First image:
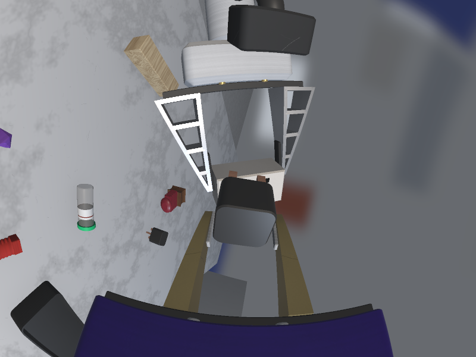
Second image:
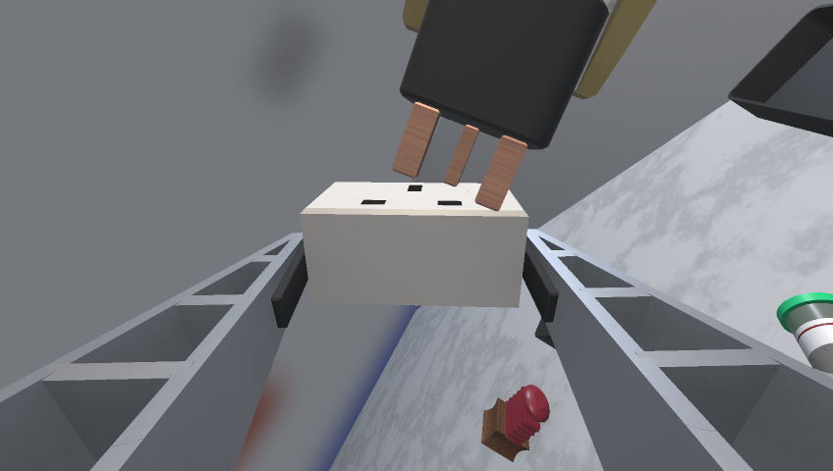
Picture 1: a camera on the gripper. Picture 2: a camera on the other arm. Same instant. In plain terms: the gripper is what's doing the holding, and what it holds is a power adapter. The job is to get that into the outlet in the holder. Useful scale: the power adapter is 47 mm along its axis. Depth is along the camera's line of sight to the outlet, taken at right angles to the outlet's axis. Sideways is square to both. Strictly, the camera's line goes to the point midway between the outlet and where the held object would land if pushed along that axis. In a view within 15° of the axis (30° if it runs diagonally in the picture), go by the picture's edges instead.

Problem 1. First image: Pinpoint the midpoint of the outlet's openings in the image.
(253, 191)
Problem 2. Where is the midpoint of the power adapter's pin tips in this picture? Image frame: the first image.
(244, 184)
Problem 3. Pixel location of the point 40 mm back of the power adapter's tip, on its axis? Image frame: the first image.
(243, 220)
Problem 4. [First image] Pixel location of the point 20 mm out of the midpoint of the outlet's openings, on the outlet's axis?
(262, 204)
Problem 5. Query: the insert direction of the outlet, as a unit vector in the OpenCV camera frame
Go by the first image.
[-0.30, -0.46, 0.84]
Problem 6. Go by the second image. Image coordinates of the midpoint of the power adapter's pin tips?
(448, 186)
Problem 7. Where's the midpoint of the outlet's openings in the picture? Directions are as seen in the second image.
(413, 193)
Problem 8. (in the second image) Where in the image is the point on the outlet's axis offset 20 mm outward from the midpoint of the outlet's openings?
(413, 128)
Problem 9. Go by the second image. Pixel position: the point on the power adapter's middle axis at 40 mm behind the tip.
(507, 35)
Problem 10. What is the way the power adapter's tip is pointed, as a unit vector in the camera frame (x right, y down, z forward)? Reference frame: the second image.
[-0.35, 0.90, 0.25]
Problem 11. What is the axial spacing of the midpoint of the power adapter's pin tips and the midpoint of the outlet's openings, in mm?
5.6 mm
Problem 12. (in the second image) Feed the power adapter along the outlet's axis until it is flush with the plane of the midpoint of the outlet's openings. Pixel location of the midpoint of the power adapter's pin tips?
(447, 205)
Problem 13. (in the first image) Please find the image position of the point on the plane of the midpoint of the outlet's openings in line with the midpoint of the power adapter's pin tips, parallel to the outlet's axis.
(242, 181)
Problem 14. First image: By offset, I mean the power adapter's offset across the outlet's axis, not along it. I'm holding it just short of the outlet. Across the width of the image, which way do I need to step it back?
To the right.
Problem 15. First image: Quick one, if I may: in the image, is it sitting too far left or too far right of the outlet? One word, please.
left
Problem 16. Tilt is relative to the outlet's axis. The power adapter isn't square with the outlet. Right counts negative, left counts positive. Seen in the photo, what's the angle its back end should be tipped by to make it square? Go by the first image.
-20.3°
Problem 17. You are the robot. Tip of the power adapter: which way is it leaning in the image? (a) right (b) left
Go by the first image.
a
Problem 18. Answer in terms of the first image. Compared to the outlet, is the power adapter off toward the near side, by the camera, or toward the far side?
Toward the near side, 15.8 mm.
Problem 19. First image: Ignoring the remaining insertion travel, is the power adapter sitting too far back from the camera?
No.
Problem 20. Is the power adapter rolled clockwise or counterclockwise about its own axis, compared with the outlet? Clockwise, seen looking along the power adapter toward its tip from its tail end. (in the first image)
Clockwise
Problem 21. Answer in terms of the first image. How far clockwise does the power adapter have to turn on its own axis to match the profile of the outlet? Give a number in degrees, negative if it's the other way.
-8.2
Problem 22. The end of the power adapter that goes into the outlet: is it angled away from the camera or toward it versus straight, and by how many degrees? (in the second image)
Toward the camera, 5.5°
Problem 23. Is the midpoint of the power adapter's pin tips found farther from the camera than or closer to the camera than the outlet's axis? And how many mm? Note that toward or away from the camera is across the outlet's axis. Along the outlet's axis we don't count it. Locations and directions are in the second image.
Closer, 12.4 mm
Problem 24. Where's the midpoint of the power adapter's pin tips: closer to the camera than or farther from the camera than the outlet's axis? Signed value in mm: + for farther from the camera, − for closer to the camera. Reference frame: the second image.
-12.4
